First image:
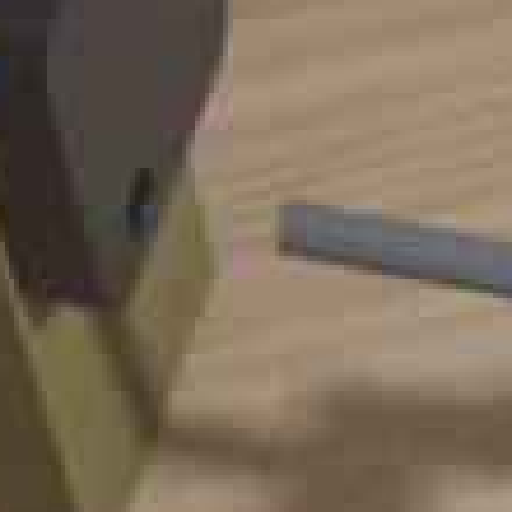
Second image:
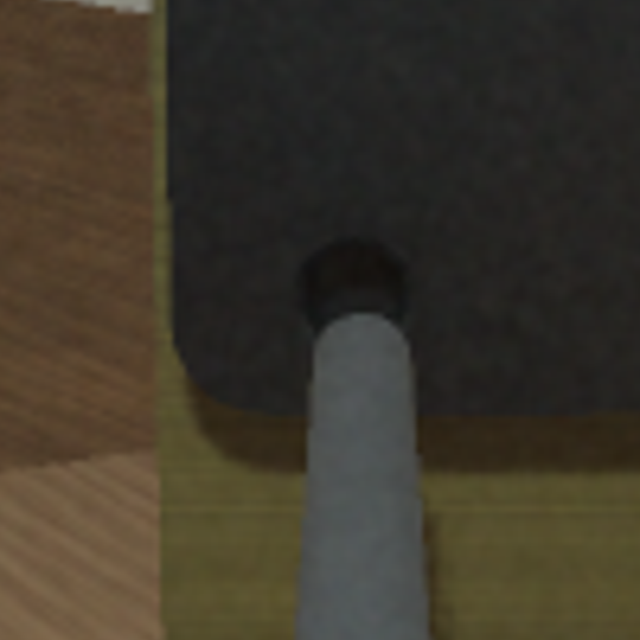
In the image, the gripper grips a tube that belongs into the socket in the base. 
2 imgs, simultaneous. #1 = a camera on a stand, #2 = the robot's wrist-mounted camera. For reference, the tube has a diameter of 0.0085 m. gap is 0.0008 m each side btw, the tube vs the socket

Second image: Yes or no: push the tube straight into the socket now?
No. Shift the tube 0.7 mm to the left. Then push it straight in.
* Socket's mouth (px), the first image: (141, 202)
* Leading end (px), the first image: (284, 226)
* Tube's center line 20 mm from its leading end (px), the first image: (411, 251)
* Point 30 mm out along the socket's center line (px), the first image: (329, 238)
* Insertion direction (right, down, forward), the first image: [-0.95, -0.18, 0.24]
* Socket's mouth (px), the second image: (355, 300)
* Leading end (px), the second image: (362, 361)
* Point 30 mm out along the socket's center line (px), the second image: (354, 379)
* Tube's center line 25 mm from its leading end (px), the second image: (362, 439)
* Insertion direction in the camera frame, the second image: [0.00, -0.22, 0.98]
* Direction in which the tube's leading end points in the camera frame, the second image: [0.00, -0.22, 0.98]
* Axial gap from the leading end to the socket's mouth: 22.6 mm
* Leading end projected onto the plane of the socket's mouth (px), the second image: (362, 303)
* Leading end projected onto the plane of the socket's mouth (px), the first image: (143, 199)
